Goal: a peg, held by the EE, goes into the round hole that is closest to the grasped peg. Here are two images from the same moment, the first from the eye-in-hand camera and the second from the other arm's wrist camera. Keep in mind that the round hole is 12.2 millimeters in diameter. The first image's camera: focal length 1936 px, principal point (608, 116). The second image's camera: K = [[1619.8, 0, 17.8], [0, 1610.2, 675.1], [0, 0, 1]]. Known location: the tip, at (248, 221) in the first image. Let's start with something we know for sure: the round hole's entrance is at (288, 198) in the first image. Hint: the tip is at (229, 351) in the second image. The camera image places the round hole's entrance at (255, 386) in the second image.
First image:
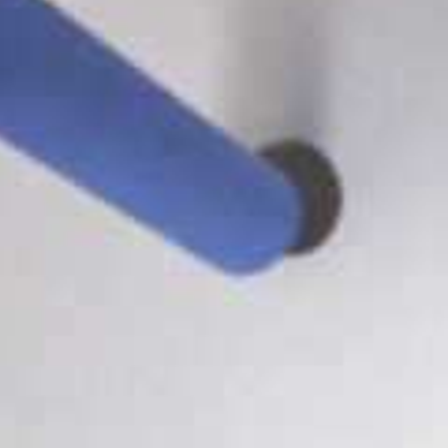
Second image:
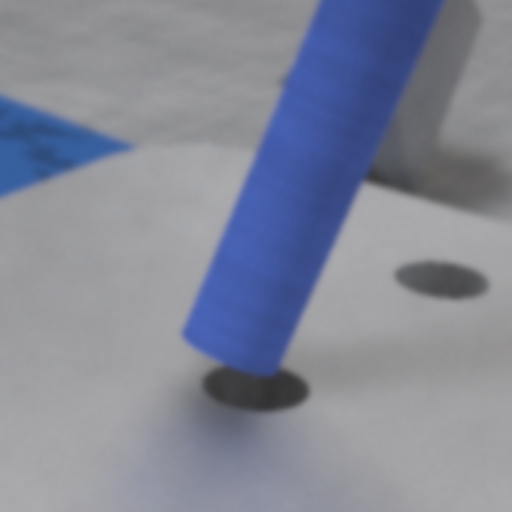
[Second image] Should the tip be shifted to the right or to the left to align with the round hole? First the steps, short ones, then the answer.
Tip at (229, 351), round hole at (255, 386)
Gap along the axis ≈ 3.4 mm
Pushed straight in, it lands at (226, 378)
Its miss has a component of 30.2 px to the left
Scale that way ≈ 8.86 px/mm
Offset = 30.2 / 8.86 = 3.4 mm
Answer: Right
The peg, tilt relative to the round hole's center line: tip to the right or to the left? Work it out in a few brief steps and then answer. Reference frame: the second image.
Tip at (229, 351)
30 mm back along its center line: (343, 90)
If it were straight, that would be at (260, 81)
The difference has a component of 83.5 px to the right
At about 9.81 px/mm, that's 83.5 / 9.81 = 8.5 mm
Its tail end leans asin(8.5 / 30) = 16° that way, so its tip points to the left
Answer: Left
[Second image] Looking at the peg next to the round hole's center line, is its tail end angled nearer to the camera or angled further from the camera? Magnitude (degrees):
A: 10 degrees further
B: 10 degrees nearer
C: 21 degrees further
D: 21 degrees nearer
A
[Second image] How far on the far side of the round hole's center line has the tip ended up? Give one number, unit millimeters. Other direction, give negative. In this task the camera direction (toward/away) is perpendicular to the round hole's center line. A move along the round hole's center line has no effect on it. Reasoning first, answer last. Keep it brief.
The second image: tip at (229, 351), round hole at (255, 386)
The first image: tip at (248, 221), round hole at (288, 198)
Let g be the gap along the axis, d the offset away from the second image's camera, and s the offset to the right in the second image
s ≈ -3.4 mm
In the second image it looks 3.6 mm out along the axis: 0.9 g + 0.44 d = 3.6
In the first image it looks 2.1 mm across the axis (down is positive): -0.56 d - 0.83 s = 2.1
Solving: g = 3.4 mm, d = 1.3 mm
Answer: +1.3
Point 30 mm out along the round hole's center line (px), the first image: (138, 208)
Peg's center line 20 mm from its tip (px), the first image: (153, 157)
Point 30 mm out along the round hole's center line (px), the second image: (289, 121)
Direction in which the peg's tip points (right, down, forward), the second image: [-0.33, 0.82, 0.47]
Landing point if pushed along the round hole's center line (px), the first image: (263, 220)
